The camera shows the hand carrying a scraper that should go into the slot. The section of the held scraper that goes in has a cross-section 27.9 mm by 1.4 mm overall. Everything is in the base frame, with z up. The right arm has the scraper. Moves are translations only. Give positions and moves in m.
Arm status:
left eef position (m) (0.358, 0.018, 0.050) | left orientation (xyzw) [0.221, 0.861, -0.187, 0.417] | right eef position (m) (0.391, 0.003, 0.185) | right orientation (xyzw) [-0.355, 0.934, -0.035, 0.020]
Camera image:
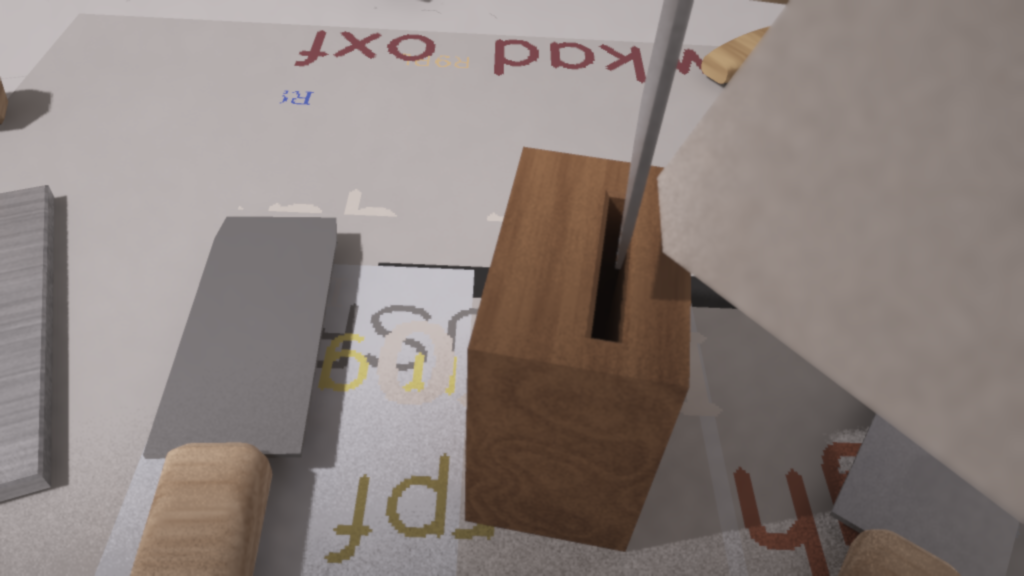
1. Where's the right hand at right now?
(0.391, 0.003, 0.185)
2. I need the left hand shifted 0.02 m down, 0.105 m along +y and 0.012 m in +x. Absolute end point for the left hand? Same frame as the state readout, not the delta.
(0.370, 0.123, 0.030)
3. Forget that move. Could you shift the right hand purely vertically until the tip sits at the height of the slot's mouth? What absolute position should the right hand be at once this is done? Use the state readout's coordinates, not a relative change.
(0.391, 0.003, 0.176)
